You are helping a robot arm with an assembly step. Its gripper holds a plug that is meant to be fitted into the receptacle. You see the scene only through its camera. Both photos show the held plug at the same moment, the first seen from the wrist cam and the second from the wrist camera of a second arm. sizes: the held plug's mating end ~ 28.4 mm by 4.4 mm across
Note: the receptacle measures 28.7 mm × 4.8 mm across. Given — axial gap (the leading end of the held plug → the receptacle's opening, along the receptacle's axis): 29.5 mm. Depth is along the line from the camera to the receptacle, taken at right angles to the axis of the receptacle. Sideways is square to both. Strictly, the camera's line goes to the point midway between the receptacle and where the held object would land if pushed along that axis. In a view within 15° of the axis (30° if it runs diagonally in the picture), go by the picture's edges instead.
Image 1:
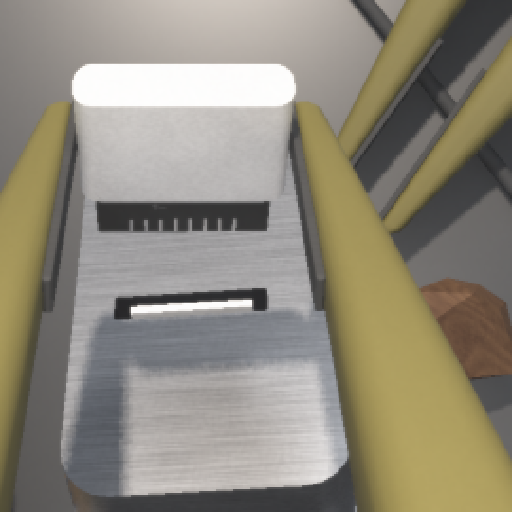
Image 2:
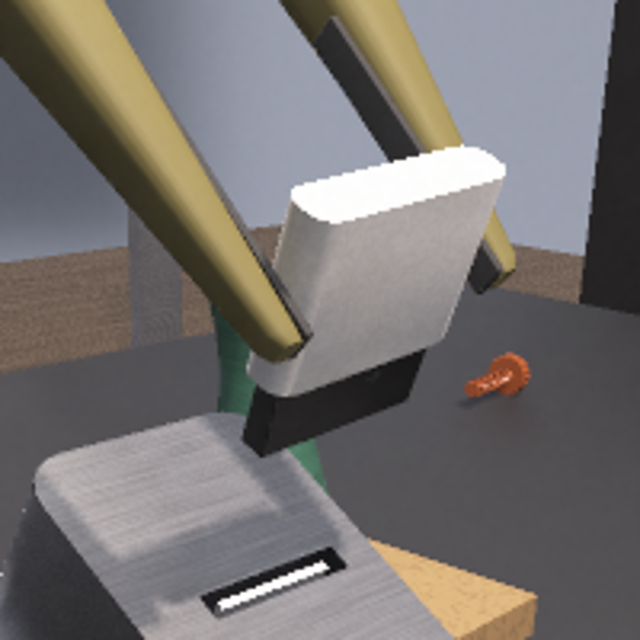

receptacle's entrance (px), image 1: [190, 303]
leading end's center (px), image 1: [182, 220]
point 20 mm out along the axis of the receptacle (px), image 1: [180, 232]
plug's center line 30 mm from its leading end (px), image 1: [183, 109]
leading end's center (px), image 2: [327, 420]
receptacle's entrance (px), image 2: [276, 581]
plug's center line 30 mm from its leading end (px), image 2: [389, 226]
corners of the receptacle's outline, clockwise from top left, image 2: [198, 596], [330, 546], [349, 567], [217, 620]
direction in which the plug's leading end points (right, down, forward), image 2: [-0.19, 0.66, 0.73]
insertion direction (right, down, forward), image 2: [-0.35, 0.61, 0.72]
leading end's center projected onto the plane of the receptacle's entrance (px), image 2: [249, 559]
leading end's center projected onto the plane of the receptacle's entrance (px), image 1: [198, 328]
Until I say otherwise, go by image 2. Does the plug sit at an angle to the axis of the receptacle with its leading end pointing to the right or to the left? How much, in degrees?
right, 9°
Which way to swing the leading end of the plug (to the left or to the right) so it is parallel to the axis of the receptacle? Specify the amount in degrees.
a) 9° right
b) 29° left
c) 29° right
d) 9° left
d
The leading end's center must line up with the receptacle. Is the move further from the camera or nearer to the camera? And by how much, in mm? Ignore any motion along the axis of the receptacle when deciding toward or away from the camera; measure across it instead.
nearer, 1 mm
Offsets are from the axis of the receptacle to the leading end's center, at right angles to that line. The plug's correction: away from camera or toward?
Toward the camera.
